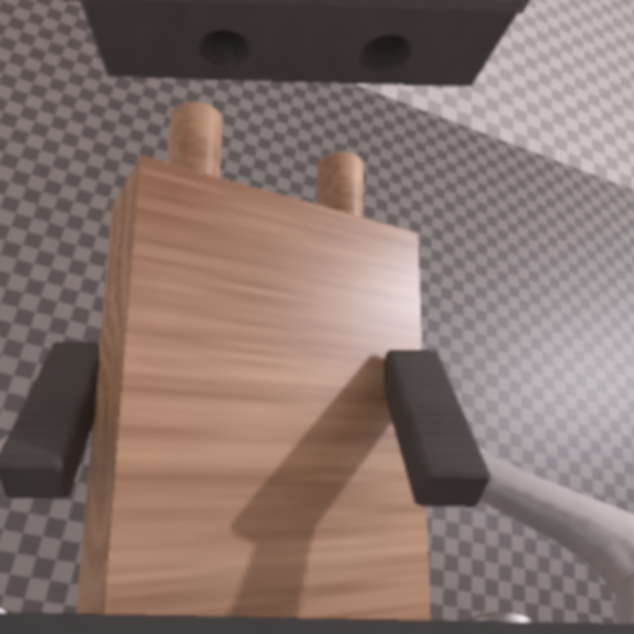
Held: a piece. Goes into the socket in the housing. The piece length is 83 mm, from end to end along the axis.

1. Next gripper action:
Roll the piece 26 deg counterclockwise, as seen from its tail end. Move the piece 5.8 mm right and 1.2 mm to the near side. Then push it straight in.
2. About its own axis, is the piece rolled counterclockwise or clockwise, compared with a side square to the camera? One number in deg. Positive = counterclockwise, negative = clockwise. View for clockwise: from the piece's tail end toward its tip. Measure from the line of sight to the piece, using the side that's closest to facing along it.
-29
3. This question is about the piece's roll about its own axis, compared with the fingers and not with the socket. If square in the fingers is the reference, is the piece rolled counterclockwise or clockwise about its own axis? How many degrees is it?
clockwise, 26 deg
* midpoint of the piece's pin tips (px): (272, 140)
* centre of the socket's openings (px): (305, 51)
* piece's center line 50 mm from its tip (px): (266, 415)
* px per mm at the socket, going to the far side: 3.9
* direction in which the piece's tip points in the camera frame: [0.03, -0.98, 0.20]
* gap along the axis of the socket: 17.5 mm
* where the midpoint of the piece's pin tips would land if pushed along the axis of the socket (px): (274, 57)
